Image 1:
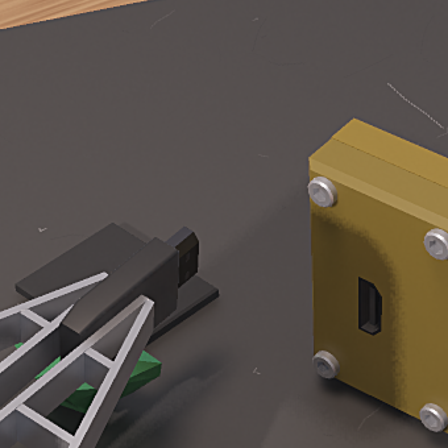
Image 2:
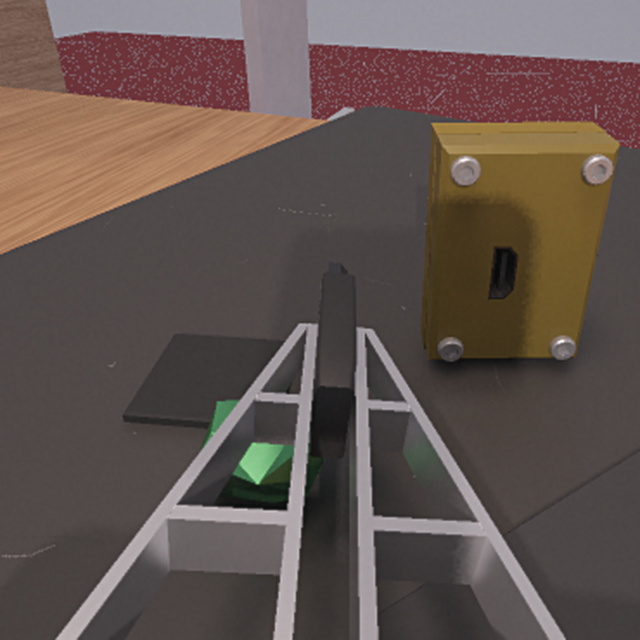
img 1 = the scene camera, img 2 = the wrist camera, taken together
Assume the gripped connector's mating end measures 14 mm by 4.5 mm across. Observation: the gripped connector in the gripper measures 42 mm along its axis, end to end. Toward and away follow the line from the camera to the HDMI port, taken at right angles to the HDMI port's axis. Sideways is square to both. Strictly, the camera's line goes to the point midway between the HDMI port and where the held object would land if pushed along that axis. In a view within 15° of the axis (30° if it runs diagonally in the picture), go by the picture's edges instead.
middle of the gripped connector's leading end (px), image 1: (191, 251)
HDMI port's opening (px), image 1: (370, 308)
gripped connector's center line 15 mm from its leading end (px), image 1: (150, 286)
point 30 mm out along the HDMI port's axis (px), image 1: (291, 383)
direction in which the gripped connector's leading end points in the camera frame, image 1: [0.57, -0.57, 0.60]
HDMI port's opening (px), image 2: (503, 273)
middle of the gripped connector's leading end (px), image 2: (336, 287)
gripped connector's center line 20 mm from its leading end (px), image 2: (333, 341)
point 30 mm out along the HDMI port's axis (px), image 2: (537, 348)
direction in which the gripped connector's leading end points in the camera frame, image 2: [-0.02, -0.45, 0.89]
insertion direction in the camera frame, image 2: [-0.02, -0.45, 0.89]
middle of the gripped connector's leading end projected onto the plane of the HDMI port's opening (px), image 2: (336, 264)
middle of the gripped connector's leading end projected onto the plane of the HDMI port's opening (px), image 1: (221, 227)
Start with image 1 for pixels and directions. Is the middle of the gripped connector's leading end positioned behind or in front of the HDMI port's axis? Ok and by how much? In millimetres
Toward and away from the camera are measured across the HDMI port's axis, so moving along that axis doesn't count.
behind, 22 mm
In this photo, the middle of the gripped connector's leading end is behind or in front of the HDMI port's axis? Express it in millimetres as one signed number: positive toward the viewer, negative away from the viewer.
-22
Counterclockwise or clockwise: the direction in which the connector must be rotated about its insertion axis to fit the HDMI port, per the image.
counterclockwise
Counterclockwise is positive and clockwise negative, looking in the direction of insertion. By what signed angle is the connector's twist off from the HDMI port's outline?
-6.8°
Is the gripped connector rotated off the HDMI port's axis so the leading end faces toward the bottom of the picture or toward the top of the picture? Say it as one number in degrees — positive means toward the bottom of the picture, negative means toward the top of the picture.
0.0
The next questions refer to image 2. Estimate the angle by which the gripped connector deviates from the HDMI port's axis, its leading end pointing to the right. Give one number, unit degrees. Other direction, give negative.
0.0
